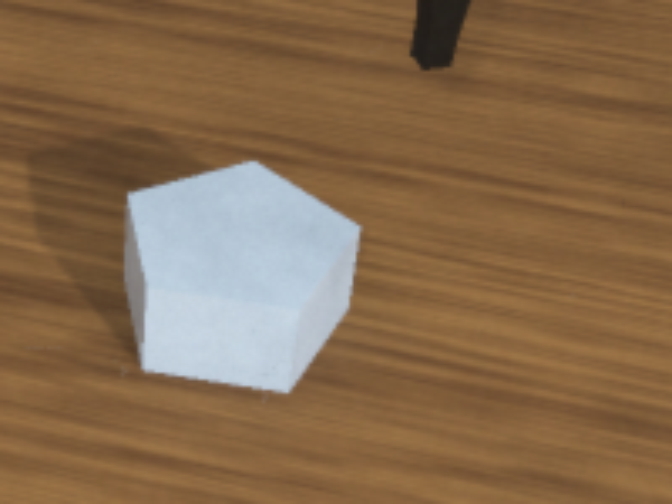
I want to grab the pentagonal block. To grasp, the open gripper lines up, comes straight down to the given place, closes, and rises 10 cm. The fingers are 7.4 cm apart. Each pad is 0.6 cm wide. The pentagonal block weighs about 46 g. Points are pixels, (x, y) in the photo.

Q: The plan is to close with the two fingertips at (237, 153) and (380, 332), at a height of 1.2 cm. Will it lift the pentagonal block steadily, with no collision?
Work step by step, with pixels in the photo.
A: Way in: clear.
The fingers overlap it by 1.4 cm from their tips.
They only catch its edge, so the first finger pushes it aside.
Answer: No
